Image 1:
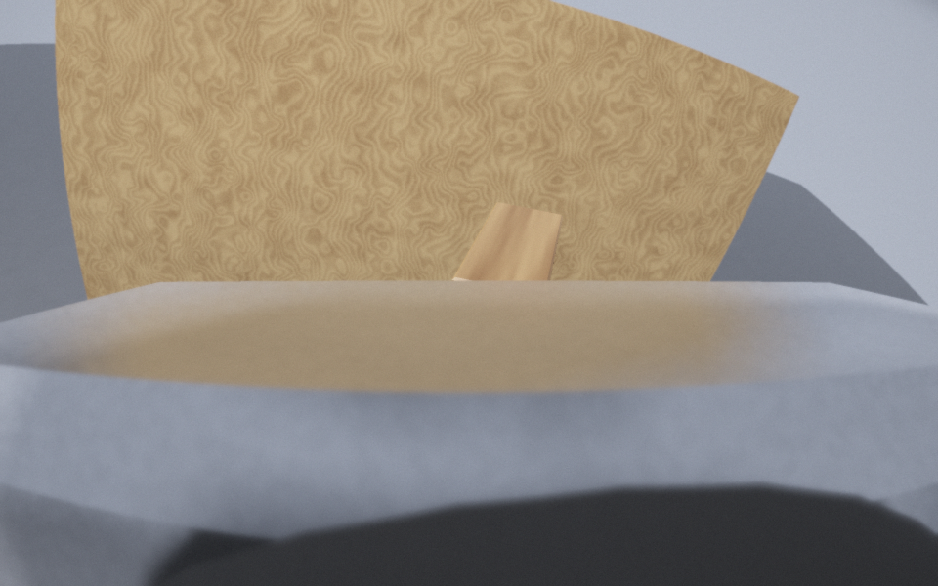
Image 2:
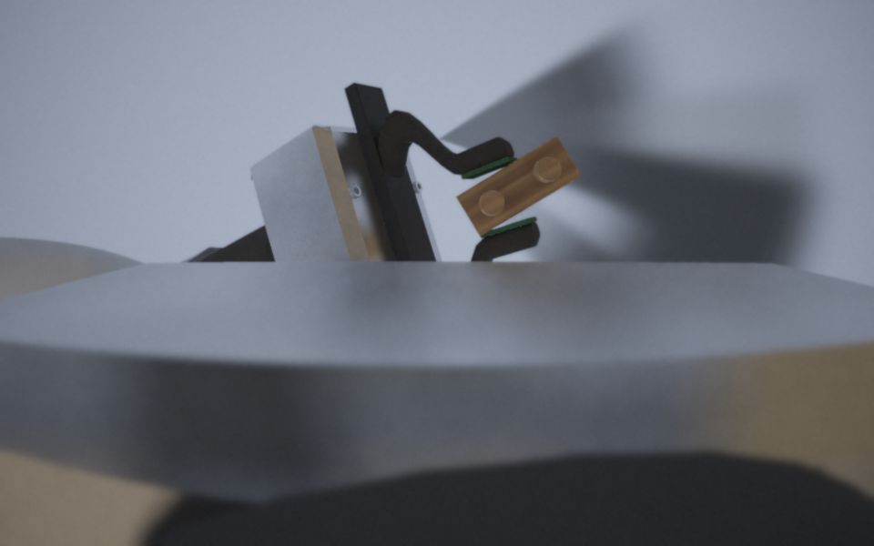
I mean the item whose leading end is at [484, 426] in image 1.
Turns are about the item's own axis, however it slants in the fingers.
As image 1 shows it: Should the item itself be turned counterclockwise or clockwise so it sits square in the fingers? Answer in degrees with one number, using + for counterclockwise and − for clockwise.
+13
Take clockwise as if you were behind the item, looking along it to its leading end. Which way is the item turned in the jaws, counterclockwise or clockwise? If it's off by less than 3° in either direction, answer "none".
Clockwise
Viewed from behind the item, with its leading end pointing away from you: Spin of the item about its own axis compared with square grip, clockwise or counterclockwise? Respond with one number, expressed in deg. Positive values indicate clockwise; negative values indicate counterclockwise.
+13
